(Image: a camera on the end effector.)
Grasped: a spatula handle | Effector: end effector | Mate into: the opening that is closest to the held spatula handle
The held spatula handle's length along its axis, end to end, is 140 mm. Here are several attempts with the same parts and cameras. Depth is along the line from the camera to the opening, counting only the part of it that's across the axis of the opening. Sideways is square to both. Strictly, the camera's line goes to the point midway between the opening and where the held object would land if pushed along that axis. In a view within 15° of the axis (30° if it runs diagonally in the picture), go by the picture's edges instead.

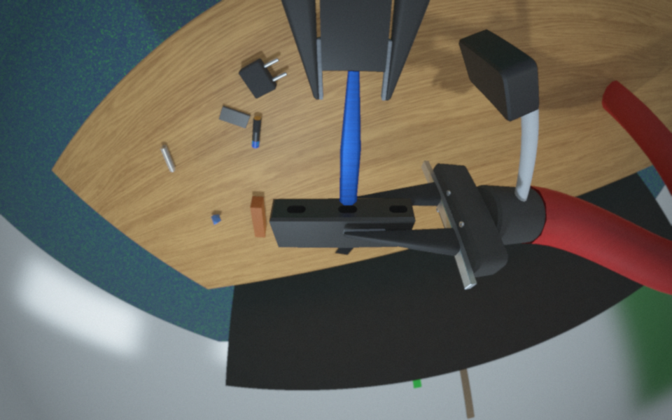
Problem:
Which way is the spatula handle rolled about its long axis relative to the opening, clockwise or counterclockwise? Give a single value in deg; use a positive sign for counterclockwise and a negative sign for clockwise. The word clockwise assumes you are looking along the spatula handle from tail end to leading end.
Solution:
0
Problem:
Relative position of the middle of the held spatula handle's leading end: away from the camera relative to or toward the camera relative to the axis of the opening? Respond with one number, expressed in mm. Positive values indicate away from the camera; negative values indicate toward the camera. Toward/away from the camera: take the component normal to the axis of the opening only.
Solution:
0.0
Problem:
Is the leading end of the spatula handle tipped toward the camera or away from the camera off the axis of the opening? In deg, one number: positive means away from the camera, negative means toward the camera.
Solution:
0
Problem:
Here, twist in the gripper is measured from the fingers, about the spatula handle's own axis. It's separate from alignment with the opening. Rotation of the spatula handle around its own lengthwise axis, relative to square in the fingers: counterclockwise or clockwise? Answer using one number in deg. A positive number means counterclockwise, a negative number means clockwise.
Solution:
0
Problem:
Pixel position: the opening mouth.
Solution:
(347, 209)

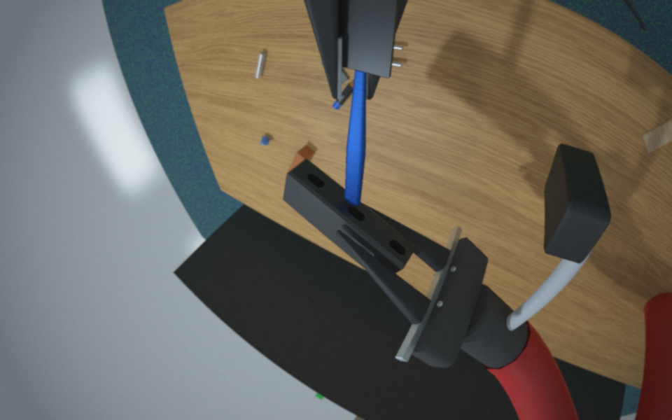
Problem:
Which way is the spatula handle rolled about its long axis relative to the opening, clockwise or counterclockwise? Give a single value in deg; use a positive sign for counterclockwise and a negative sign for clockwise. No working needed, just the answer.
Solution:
5
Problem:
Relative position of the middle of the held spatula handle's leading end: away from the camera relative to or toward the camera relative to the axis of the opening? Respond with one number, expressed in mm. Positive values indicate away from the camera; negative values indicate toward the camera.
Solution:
4.6
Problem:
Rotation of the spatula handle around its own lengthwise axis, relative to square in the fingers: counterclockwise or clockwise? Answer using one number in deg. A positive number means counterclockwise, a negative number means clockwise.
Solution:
-32
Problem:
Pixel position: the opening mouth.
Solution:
(356, 213)
